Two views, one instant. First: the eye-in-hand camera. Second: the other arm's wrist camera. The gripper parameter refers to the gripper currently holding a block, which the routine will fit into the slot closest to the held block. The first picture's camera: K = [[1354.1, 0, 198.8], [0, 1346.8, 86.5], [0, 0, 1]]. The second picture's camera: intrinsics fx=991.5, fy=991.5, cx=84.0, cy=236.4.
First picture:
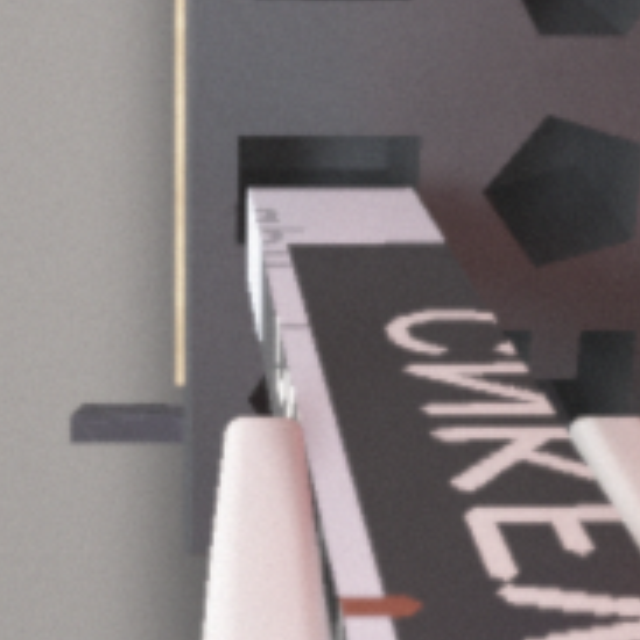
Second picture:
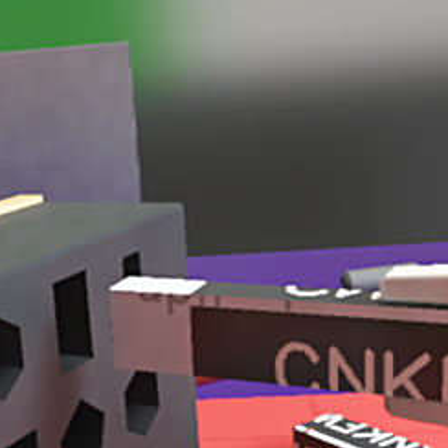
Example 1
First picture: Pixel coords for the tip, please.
(329, 233)
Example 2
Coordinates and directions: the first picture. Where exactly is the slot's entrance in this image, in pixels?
(327, 191)
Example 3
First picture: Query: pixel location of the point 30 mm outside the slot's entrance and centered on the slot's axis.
(354, 299)
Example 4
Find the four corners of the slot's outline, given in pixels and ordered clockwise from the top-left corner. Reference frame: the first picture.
(237, 135), (421, 136), (415, 246), (236, 245)
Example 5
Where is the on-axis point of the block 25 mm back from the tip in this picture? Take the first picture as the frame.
(360, 315)
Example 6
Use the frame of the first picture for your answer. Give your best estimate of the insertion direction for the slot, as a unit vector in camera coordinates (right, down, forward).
[0.00, -0.29, 0.96]
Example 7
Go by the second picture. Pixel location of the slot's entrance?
(73, 321)
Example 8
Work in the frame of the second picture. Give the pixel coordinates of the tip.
(121, 321)
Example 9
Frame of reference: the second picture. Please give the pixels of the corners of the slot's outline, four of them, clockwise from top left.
(52, 283), (85, 269), (93, 357), (60, 376)
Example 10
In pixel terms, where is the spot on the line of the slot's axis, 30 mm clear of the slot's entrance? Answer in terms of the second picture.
(188, 331)
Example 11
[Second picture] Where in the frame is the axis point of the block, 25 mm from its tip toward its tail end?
(226, 330)
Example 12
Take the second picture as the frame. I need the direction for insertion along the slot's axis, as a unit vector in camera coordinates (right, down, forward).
[-0.84, -0.03, 0.54]
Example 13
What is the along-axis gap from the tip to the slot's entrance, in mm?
13.0
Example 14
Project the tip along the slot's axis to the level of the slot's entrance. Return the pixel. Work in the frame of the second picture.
(73, 317)
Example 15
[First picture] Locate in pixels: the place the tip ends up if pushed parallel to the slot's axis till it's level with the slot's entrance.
(319, 191)
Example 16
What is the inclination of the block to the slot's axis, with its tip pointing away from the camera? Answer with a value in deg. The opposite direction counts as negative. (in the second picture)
-5
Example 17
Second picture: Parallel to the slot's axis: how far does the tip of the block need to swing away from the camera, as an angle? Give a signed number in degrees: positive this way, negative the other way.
+5
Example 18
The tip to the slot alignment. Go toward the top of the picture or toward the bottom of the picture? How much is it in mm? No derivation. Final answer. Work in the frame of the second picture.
0.9 mm down
